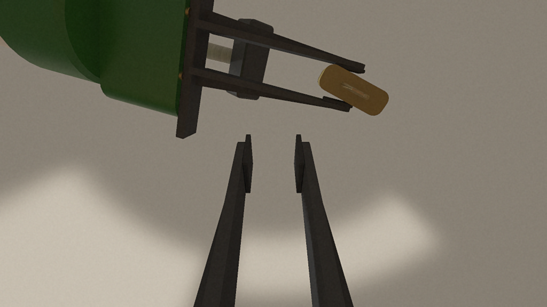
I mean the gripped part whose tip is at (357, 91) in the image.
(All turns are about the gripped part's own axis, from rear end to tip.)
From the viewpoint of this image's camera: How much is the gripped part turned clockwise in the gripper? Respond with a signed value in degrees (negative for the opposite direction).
14
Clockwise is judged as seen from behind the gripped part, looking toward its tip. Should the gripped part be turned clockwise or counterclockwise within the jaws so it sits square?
clockwise
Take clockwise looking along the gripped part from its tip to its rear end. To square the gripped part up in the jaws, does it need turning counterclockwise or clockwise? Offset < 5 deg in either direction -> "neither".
counterclockwise
